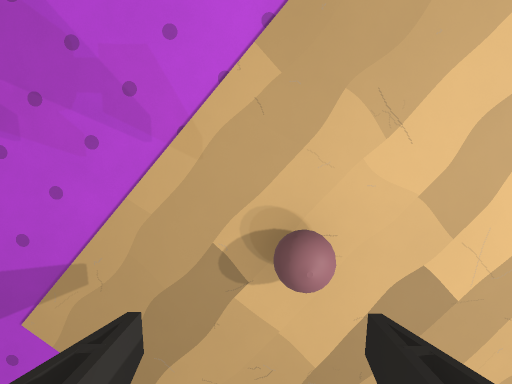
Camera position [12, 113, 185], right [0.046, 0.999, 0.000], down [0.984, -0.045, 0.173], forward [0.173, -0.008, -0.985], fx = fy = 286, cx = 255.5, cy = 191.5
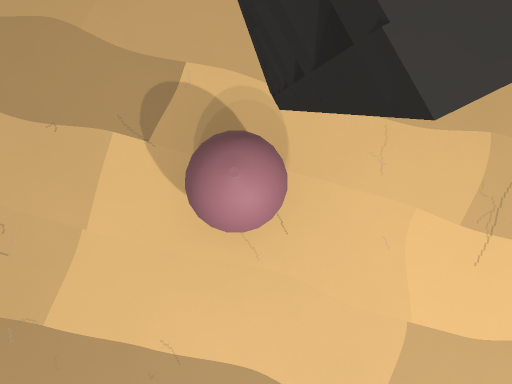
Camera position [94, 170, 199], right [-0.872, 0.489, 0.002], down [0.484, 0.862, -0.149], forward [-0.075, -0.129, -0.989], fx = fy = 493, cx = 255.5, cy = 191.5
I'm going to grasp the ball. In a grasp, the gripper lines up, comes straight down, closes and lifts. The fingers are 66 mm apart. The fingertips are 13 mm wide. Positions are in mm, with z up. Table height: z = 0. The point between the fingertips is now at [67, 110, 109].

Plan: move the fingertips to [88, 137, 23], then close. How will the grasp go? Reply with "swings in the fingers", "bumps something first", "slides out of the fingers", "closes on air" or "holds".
holds

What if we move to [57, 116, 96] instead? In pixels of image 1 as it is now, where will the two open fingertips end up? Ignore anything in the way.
[173, 278] and [370, 279]

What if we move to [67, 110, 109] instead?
[141, 332] and [364, 334]

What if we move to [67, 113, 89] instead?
[172, 295] and [353, 296]
